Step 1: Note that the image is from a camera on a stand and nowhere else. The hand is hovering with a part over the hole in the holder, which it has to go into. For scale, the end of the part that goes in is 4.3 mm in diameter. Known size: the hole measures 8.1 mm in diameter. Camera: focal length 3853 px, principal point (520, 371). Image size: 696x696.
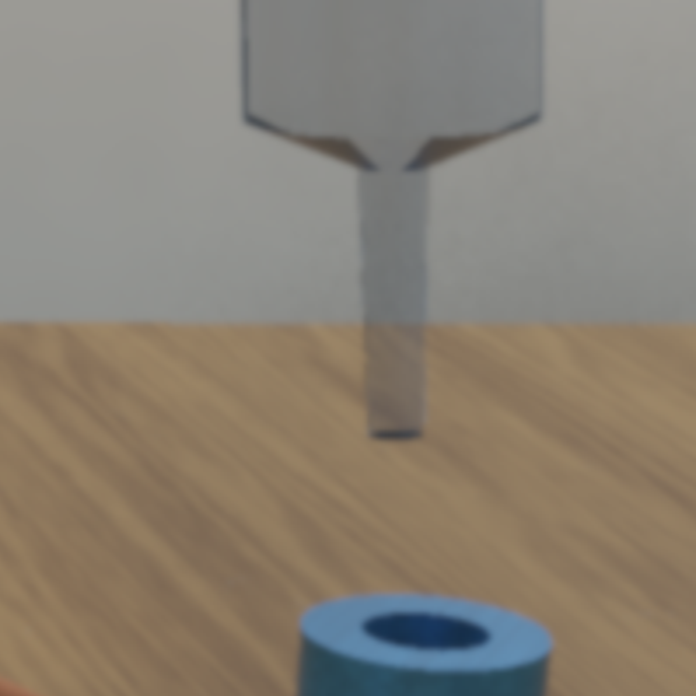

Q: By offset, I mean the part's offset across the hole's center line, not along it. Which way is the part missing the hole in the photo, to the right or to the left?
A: It's missing it to the left.
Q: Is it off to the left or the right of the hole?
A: left
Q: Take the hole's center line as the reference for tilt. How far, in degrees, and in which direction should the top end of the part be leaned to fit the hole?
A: 5.3° to the right
